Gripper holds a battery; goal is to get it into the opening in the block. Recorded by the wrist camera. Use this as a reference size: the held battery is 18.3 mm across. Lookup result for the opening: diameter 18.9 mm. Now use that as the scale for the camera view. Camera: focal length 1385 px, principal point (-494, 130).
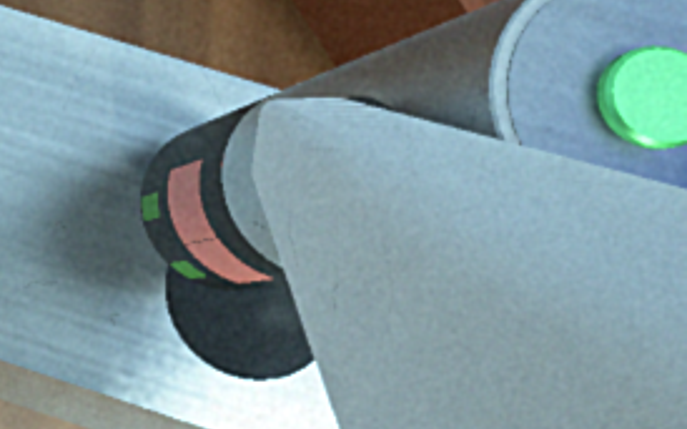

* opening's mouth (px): (252, 294)
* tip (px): (226, 206)
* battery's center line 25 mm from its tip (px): (338, 178)
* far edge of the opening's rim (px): (338, 280)
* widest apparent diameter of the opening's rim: 181 px
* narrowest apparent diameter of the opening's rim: 165 px
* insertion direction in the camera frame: [0.05, 0.16, 0.99]
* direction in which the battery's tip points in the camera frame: [0.10, 0.16, 0.98]
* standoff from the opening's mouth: 4 mm
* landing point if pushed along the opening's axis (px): (208, 210)
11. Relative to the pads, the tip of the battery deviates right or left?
right
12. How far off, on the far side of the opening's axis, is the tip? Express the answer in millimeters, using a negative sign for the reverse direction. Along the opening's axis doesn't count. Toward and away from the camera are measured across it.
-3
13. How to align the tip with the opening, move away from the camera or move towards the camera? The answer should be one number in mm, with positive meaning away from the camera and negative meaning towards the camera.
3
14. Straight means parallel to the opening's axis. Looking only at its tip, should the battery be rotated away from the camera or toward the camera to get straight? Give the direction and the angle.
Toward the camera, 3°
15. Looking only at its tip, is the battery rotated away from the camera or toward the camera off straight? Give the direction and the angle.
Away from the camera, 3°
